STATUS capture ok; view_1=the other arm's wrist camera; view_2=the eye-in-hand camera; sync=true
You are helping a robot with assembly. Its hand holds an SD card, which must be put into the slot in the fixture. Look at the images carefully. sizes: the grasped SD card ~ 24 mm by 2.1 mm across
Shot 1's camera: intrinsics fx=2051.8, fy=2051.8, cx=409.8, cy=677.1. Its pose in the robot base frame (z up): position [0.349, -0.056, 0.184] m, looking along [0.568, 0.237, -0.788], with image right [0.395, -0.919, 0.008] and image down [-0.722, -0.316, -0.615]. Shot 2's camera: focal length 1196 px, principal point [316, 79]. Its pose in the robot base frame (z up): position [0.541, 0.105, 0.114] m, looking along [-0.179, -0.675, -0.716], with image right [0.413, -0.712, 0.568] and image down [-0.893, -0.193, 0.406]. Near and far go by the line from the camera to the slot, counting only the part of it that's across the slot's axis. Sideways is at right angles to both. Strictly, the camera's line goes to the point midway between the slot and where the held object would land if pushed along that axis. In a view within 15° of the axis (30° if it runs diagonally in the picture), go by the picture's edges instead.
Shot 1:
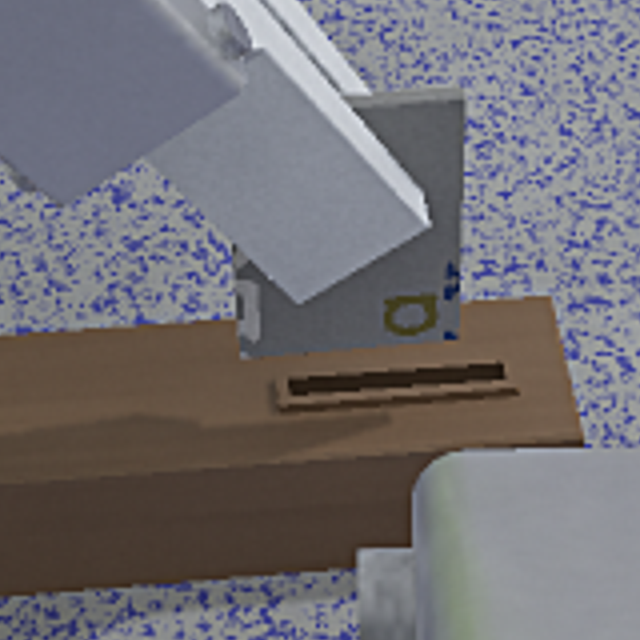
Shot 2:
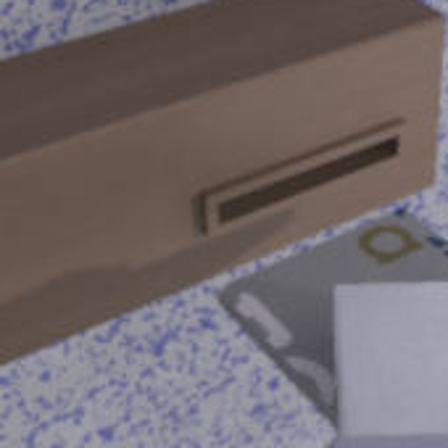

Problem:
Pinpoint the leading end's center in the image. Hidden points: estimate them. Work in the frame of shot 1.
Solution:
[349, 343]
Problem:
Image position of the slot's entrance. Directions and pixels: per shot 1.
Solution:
[397, 379]
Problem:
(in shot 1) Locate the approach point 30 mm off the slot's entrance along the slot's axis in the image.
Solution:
[398, 165]
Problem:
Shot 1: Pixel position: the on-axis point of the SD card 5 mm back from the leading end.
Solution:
[348, 309]
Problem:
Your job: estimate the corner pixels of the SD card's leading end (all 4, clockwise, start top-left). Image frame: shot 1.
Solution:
[239, 346], [455, 328], [458, 341], [240, 360]
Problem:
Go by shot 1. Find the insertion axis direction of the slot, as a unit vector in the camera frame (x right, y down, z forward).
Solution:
[-0.01, 0.62, 0.79]
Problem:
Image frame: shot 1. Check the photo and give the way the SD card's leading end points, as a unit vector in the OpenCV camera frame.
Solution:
[-0.01, 0.61, 0.79]
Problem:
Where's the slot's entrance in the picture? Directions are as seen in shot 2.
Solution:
[312, 178]
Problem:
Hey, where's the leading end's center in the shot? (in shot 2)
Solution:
[313, 252]
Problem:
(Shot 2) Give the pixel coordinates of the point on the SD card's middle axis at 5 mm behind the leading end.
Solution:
[340, 276]
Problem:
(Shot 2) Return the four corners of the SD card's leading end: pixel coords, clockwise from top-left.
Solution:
[216, 286], [402, 205], [401, 221], [217, 302]
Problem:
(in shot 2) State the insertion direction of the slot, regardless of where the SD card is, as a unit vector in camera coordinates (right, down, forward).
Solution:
[-0.57, -0.41, 0.72]
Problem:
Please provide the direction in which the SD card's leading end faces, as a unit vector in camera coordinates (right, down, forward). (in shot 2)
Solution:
[-0.57, -0.41, 0.72]
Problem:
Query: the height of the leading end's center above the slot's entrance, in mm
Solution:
8.4 mm
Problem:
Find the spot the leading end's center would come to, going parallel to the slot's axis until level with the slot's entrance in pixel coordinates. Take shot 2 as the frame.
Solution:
[271, 213]
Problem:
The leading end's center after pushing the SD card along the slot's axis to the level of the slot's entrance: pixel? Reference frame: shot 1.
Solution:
[350, 399]
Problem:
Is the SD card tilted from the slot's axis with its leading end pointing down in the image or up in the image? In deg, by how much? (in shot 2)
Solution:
0°
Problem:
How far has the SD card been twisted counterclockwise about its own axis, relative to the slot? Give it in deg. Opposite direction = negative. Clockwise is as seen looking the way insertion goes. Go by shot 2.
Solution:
1
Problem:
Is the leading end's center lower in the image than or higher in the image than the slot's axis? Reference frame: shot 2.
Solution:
Lower
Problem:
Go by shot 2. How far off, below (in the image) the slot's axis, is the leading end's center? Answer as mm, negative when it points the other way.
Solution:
6.1
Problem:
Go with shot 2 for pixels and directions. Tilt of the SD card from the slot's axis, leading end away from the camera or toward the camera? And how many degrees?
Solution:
0°
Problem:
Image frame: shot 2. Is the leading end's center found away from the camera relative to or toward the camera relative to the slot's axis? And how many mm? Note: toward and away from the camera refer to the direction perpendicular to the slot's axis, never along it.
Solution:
Toward, 1.4 mm
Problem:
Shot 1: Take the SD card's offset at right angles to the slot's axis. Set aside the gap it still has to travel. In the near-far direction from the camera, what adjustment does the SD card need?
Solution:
Move it farther from the camera.
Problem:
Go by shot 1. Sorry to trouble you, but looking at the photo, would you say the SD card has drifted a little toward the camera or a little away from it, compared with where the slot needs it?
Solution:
toward
